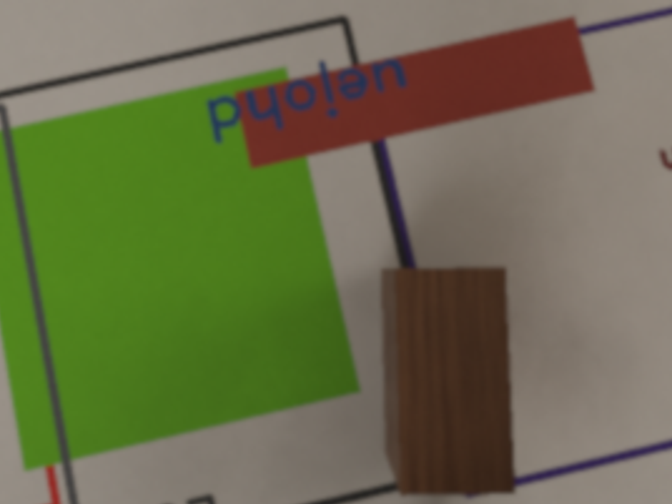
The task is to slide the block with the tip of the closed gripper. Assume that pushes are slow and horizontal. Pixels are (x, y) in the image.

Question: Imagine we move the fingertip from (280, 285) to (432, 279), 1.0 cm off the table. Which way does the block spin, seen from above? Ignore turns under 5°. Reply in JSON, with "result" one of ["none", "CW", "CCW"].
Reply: {"result": "CW"}
